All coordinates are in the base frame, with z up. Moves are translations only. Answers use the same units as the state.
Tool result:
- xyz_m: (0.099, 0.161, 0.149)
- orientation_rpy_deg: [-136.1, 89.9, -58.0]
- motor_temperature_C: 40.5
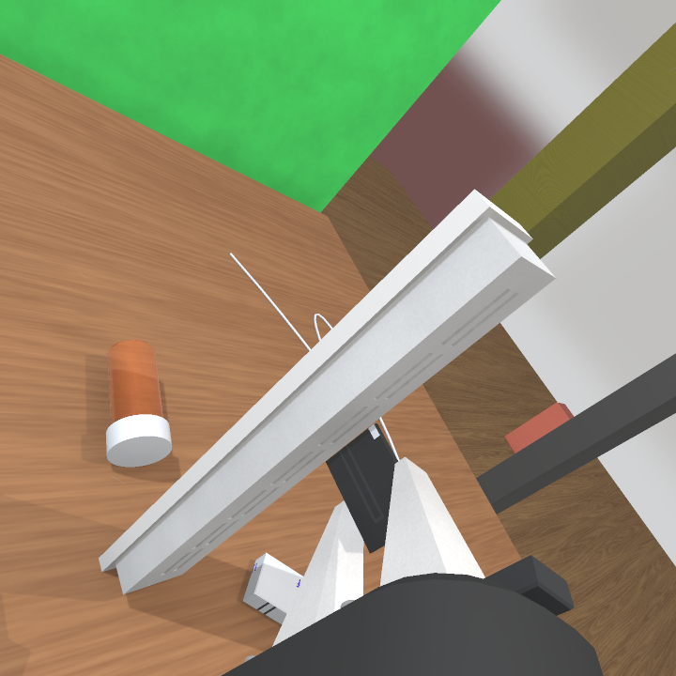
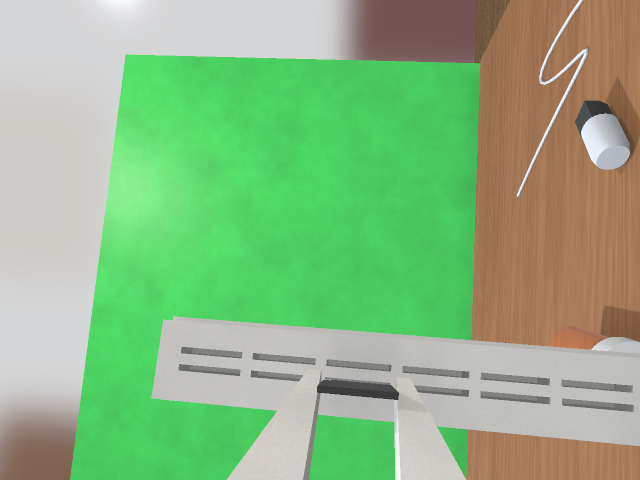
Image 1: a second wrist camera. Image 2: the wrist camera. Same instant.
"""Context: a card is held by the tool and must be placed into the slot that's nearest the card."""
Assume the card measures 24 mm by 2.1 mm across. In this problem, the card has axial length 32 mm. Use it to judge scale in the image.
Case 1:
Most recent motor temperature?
40.5 C
